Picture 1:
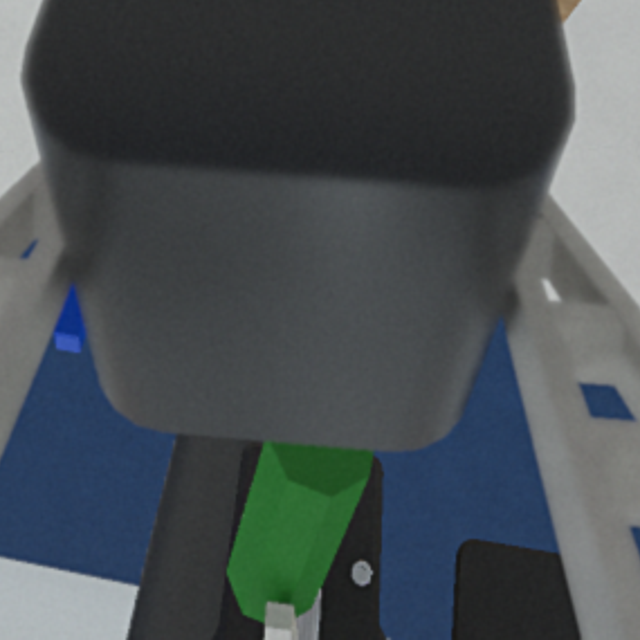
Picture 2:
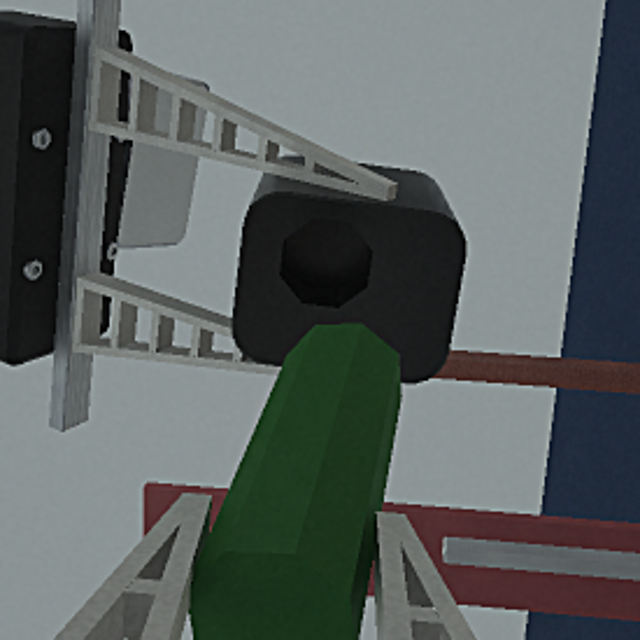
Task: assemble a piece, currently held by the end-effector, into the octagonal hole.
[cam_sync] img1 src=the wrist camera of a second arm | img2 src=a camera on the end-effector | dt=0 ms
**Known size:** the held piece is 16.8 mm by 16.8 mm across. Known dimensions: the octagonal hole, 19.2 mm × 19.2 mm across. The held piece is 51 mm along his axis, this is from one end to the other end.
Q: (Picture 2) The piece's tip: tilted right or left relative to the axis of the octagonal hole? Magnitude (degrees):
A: 8° right

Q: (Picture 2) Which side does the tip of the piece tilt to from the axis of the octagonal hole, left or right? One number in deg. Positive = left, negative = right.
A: -8

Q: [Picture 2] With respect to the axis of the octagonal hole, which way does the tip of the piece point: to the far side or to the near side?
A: near side

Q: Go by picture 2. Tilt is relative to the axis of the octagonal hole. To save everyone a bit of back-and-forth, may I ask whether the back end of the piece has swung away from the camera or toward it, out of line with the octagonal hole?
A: Away
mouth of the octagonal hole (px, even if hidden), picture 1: (337, 259)
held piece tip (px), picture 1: (323, 432)
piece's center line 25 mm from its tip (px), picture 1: (297, 504)
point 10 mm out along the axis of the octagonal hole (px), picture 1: (332, 299)
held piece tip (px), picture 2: (344, 375)
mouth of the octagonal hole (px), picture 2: (326, 263)
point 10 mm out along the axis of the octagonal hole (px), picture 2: (325, 276)
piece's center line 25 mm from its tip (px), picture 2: (315, 471)
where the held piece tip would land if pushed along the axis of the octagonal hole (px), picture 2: (342, 260)
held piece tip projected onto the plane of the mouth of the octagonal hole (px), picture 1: (349, 230)

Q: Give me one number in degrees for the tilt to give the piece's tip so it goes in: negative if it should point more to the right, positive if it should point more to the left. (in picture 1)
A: +7°

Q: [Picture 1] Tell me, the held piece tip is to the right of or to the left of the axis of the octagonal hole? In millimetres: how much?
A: 0.9 mm right

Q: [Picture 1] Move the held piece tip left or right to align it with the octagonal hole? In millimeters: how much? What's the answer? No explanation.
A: 0.9 mm left
